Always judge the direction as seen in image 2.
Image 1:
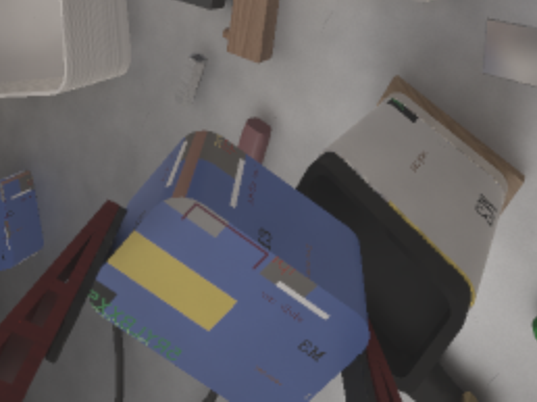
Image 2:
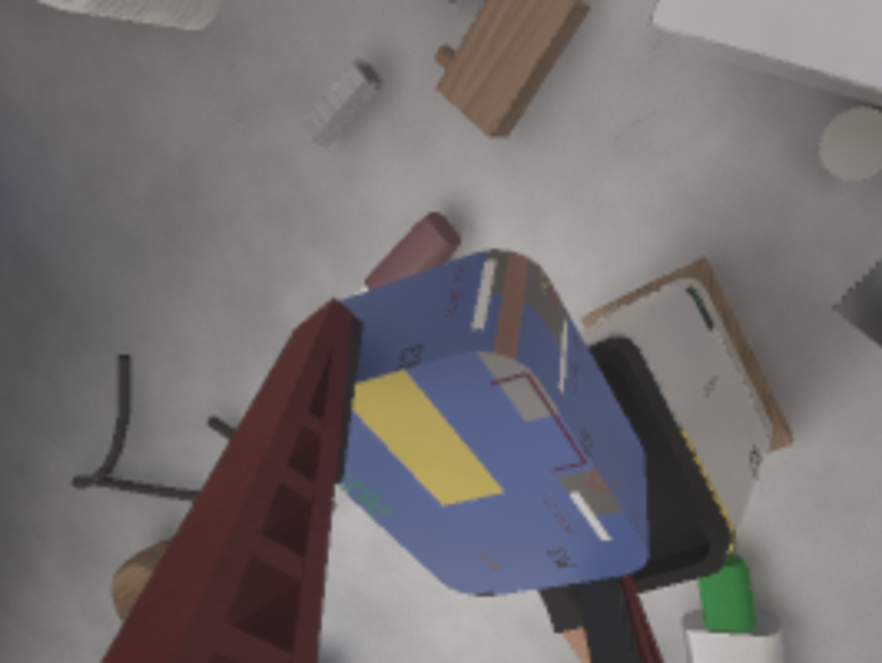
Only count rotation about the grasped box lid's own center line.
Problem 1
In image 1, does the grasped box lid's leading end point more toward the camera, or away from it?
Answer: away
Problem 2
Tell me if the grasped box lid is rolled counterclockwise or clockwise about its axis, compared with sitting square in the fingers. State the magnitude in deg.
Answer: clockwise, 12°
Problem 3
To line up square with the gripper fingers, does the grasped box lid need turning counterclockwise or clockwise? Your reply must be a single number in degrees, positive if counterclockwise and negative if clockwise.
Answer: 12
